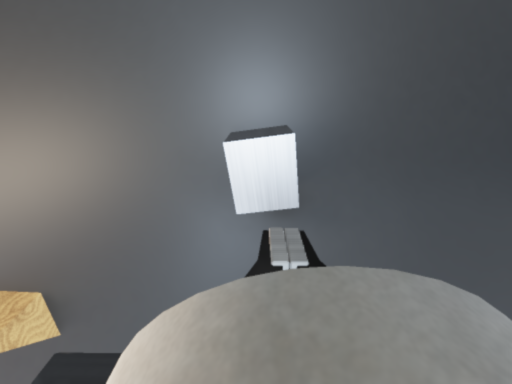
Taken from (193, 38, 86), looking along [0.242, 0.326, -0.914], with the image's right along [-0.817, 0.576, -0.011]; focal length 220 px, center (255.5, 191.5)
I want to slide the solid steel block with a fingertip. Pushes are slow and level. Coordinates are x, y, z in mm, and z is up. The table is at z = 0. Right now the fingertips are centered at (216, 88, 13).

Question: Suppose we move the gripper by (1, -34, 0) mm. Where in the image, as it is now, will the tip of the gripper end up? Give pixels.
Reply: (229, 177)

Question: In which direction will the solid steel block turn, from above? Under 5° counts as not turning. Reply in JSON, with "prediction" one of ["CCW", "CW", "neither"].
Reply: {"prediction": "CW"}
